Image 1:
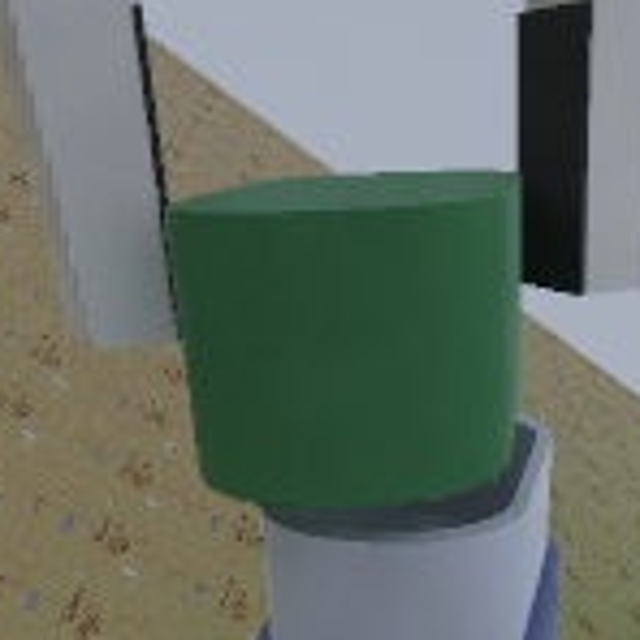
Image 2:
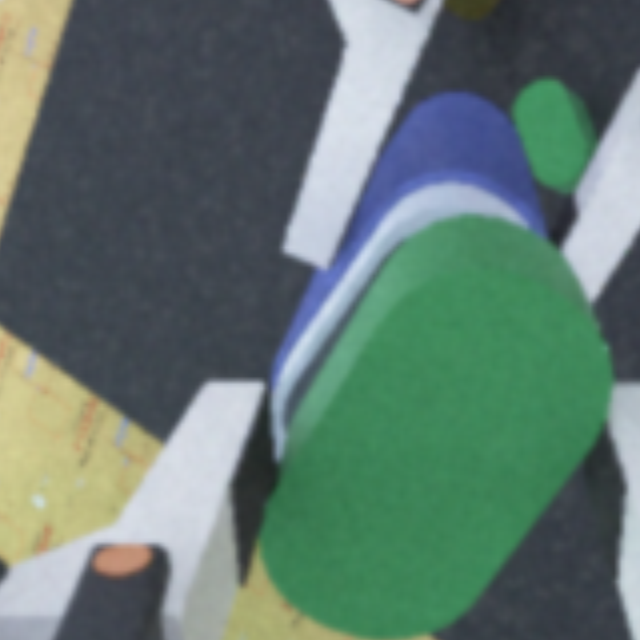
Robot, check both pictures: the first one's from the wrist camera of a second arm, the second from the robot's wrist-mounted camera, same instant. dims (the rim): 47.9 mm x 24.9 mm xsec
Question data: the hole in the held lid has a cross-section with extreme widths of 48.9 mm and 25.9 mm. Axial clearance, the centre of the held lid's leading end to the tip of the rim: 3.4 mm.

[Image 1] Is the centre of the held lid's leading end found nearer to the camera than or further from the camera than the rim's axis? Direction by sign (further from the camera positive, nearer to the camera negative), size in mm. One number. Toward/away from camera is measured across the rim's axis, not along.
0
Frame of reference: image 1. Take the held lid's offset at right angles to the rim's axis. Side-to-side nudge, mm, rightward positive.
4 mm
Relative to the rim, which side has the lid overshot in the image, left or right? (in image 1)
Left
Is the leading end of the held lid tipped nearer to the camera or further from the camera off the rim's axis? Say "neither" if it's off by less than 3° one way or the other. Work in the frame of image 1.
neither
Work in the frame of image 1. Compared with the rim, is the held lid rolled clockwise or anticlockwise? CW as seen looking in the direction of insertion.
Anticlockwise
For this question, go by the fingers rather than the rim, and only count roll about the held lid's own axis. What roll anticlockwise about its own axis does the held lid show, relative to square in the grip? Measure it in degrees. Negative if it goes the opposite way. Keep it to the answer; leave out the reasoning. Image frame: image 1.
-31
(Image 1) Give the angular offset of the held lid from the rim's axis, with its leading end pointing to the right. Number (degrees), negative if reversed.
2
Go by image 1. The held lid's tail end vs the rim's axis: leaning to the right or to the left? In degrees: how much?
Left, 2°
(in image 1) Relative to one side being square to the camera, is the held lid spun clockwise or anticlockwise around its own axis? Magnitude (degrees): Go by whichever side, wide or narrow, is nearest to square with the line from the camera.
Clockwise, 10°
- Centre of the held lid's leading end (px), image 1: [376, 429]
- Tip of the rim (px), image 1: [420, 462]
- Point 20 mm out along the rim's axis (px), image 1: [418, 254]
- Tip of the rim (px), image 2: [402, 367]
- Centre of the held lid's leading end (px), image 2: [430, 391]
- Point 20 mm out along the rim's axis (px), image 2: [393, 431]
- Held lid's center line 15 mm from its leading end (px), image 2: [429, 442]
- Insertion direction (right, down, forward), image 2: [0.02, -0.43, 0.90]
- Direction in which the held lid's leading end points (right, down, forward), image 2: [-0.01, -0.44, 0.90]
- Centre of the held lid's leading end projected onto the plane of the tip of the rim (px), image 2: [431, 381]
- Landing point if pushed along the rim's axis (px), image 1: [377, 461]
